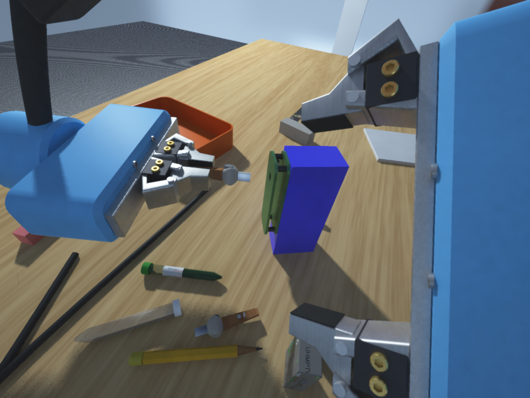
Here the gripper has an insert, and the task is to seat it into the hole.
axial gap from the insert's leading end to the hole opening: 17 mm
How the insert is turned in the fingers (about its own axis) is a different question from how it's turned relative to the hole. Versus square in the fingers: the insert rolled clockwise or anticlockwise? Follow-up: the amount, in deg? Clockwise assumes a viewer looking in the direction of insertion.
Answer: Hard to tell from this view: somewhere between 13° anticlockwise and 71° anticlockwise. I'd look again from closer, or from another side.
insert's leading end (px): x=250, y=177
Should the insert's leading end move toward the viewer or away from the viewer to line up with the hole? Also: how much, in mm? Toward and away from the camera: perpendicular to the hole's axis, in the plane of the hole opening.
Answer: Unclear from this view: probably between 10 mm toward and 9 mm away. A closer look or another angle would help.
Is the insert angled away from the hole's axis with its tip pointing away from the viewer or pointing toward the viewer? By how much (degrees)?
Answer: Can't tell exactly from this view: probably between 21° toward and 10° away. I'd look again from closer, or from another side.
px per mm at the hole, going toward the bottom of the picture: 1.2
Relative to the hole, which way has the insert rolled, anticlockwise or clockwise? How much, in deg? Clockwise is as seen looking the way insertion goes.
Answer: Can't tell exactly from this view: somewhere between 10° clockwise and 48° anticlockwise. I'd look again from closer, or from another side.
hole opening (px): x=269, y=176
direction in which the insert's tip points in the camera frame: [0.99, 0.11, 0.04]
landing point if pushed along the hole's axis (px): x=270, y=177
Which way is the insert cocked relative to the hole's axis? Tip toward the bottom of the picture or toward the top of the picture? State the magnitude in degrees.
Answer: down, 7°
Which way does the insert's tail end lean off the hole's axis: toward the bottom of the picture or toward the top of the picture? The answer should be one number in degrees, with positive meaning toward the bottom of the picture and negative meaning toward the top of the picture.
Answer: -7
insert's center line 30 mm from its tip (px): x=213, y=173
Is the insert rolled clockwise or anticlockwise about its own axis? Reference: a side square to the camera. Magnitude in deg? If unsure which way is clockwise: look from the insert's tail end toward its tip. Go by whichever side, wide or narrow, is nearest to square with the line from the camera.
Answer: Can't tell exactly from this view: probably between 53° clockwise and 5° anticlockwise. I'd look again from closer, or from another side.
